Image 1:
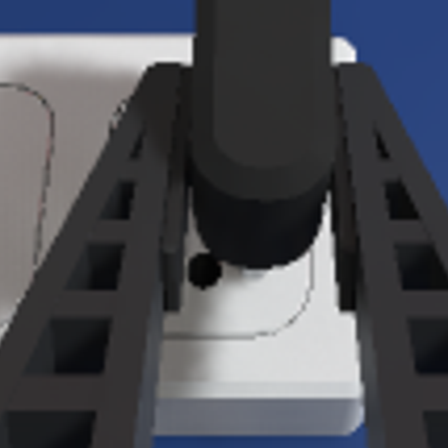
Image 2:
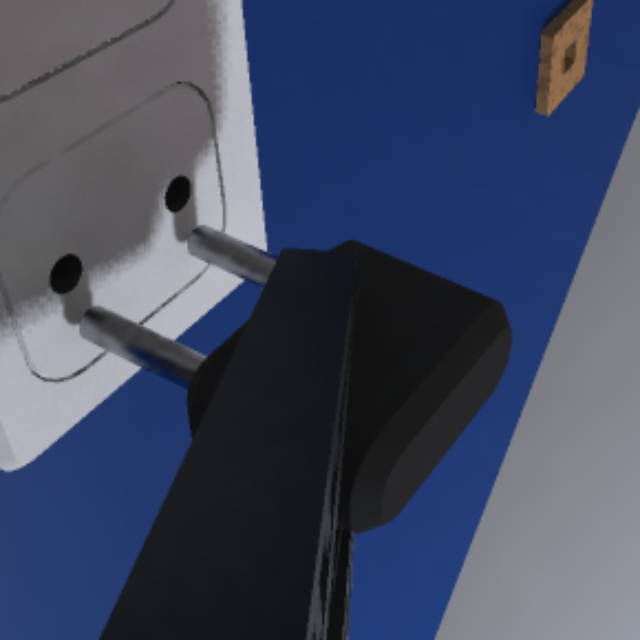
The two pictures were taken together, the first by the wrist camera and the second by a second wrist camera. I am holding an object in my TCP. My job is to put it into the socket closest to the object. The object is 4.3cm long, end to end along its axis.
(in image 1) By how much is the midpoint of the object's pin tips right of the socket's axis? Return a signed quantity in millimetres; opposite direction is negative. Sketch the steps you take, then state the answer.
Tip at (253, 194), socket at (206, 200)
Gap along the axis ≈ 1.4 mm
Pushed straight in, it lands at (253, 198)
Its miss has a component of 47.8 px right
Scale that way ≈ 7.27 px/mm
Offset = 47.8 / 7.27 = 6.6 mm
So: +6.6

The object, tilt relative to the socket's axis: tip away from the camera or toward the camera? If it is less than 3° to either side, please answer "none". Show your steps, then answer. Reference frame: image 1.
Tip at (253, 194)
30 mm back along its center line: (260, 93)
If it were straight, that would be at (252, 93)
The difference has a component of 0.8 px toward the camera
At about 7.85 px/mm, that's 0.8 / 7.85 = 0.1 mm
Its back end leans asin(0.1 / 30) = 0° that way
So: none

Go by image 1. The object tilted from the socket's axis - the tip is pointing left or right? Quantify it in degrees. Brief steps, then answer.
Tip at (253, 194)
30 mm back along its center line: (260, 93)
If it were straight, that would be at (252, 93)
The difference has a component of 7.3 px right
At about 8.65 px/mm, that's 7.3 / 8.65 = 0.8 mm
Its back end leans asin(0.8 / 30) = 2° that way, so its tip points left
So: Left, 2°

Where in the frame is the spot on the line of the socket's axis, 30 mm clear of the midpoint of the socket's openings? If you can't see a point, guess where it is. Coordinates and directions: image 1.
(196, 101)

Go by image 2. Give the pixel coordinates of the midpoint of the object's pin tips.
(145, 278)

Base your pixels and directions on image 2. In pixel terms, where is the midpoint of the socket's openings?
(125, 232)

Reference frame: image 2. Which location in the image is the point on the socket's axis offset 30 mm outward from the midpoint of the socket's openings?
(336, 321)

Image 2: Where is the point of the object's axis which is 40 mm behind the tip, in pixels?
(424, 407)

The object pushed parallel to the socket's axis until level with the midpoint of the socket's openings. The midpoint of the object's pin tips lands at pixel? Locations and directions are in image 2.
(136, 274)

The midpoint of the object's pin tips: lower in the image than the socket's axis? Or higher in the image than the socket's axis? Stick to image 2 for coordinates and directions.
Lower

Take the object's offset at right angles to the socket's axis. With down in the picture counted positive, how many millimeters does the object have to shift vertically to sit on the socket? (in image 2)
-4.1 mm
